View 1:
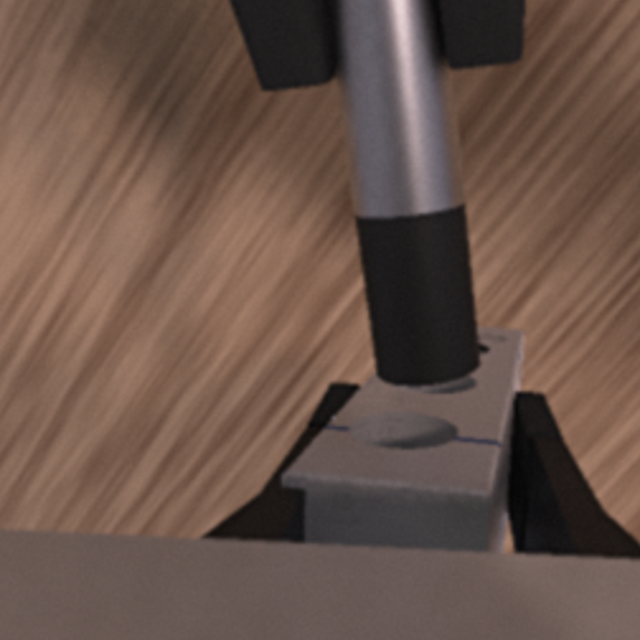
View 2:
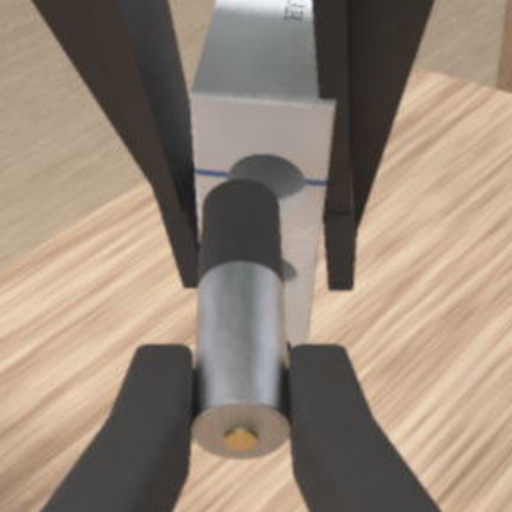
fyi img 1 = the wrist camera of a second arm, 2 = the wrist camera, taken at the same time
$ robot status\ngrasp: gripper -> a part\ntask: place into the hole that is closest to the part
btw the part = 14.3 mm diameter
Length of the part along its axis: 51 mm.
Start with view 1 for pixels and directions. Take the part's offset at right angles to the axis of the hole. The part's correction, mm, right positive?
-3.1 mm

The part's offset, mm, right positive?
3.1 mm

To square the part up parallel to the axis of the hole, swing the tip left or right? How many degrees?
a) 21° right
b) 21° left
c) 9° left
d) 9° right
c

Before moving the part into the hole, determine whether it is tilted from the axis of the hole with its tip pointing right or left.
right

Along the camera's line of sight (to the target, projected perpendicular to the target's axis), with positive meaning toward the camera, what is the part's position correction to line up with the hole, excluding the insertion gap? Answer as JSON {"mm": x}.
{"mm": -3.3}

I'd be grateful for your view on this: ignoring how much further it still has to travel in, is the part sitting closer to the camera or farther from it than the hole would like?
closer

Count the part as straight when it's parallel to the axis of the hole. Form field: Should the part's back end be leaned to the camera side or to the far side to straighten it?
The back end should be leaned 5° to the far side.

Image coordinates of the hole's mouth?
(403, 429)

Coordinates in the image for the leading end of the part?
(428, 369)

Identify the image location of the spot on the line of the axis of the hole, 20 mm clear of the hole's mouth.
(409, 291)

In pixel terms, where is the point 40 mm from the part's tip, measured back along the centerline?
(392, 59)

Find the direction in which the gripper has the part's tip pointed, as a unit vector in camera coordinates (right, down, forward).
[0.11, 0.95, 0.30]

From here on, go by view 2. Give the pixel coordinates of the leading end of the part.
(240, 209)

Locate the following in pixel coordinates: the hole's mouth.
(266, 185)

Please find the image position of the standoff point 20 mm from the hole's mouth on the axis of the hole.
(253, 262)

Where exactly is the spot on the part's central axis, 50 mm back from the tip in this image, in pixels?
(240, 433)

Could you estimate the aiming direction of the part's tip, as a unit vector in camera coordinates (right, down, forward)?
[0.00, -0.75, 0.66]

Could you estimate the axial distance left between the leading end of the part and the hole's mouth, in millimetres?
9.9 mm

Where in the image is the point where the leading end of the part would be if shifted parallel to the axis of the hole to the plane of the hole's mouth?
(248, 173)

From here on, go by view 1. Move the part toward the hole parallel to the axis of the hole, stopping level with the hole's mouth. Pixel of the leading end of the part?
(425, 438)
